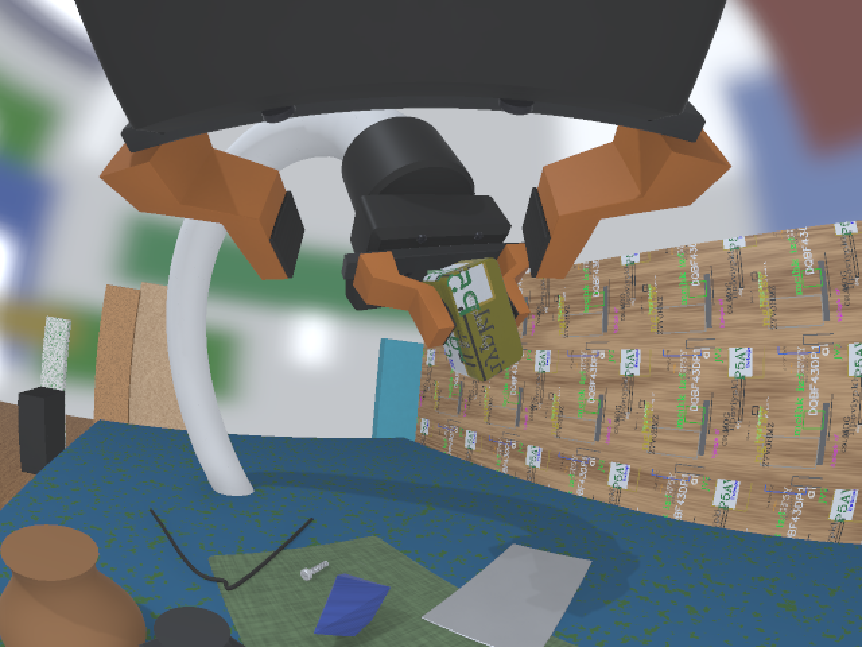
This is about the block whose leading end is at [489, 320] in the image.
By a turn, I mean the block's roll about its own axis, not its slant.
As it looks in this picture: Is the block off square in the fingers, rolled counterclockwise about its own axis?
Yes
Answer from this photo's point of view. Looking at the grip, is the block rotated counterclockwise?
Yes
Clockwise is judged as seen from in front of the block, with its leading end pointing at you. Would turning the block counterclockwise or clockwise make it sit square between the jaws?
Clockwise
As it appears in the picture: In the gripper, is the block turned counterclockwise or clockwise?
Counterclockwise
